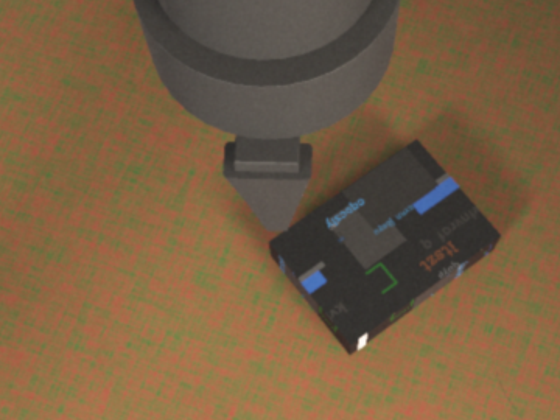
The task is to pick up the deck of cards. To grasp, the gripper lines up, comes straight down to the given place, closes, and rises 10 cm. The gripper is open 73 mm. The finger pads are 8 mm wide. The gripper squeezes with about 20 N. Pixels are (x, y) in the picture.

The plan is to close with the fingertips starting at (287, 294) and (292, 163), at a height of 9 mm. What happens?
It slips out as the fingers close.
